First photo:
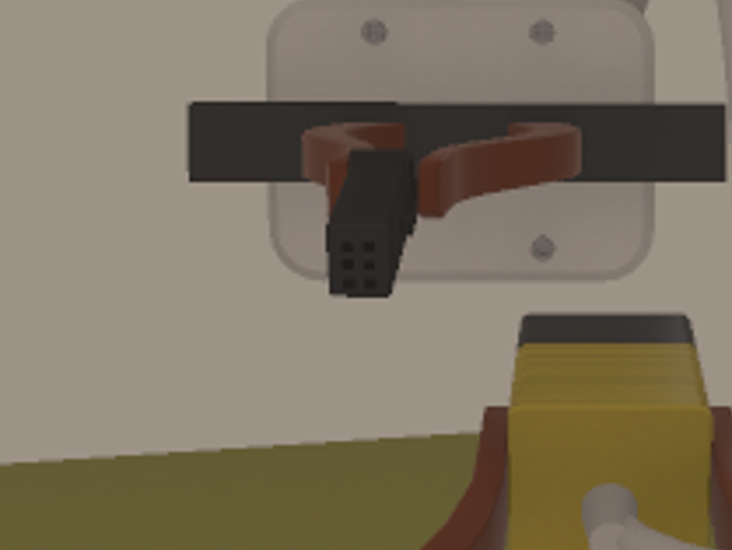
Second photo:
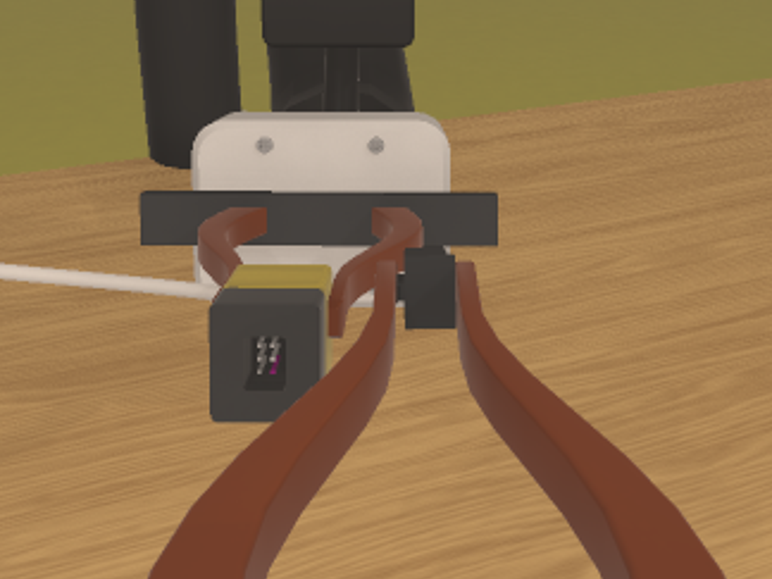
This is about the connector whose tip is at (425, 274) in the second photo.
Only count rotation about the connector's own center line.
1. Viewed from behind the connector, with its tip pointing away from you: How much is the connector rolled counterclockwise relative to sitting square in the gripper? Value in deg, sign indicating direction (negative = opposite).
1

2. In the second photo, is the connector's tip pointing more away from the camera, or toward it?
Away

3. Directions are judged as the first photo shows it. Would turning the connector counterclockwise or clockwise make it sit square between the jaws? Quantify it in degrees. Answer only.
1° counterclockwise

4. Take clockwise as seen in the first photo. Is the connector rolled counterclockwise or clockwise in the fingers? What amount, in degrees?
1° clockwise
